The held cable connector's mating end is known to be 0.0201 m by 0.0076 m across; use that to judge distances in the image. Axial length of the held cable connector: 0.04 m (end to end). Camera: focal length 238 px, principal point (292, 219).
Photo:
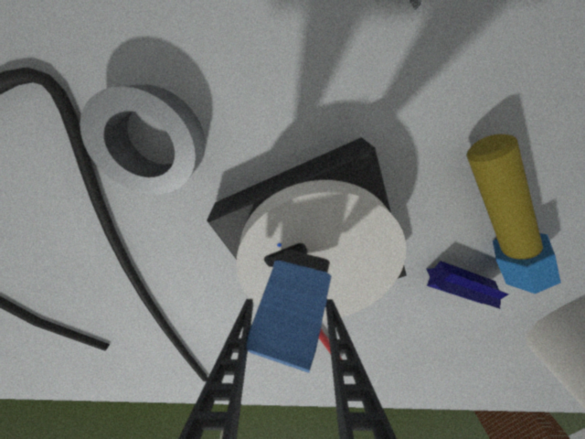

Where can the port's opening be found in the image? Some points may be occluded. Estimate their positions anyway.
(285, 255)

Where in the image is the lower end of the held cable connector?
(307, 257)

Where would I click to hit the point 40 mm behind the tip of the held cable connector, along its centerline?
(277, 359)

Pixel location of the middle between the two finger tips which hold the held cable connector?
(289, 301)

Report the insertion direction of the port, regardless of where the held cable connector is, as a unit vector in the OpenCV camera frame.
[-0.06, -0.52, 0.85]

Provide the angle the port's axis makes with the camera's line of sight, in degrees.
40°

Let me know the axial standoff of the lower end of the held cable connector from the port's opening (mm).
4.2 mm

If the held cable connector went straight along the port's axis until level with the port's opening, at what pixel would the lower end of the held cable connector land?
(305, 251)

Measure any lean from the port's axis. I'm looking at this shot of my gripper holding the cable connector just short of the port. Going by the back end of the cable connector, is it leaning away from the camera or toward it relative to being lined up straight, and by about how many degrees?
Away from the camera, 20°

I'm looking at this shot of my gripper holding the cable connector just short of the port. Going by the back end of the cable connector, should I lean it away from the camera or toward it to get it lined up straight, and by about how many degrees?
Toward the camera, 20°

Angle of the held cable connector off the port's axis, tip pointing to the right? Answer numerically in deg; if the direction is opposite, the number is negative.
22

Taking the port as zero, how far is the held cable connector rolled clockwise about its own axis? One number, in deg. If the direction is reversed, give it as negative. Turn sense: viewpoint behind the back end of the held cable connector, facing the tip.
25

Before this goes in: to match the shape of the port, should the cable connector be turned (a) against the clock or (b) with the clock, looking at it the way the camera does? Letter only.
a

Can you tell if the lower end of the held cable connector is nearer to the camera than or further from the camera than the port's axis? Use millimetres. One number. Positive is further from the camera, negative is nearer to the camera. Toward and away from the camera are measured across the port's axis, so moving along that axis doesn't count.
-0.8

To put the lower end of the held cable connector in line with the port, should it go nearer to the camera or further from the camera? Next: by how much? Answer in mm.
further, 0.8 mm
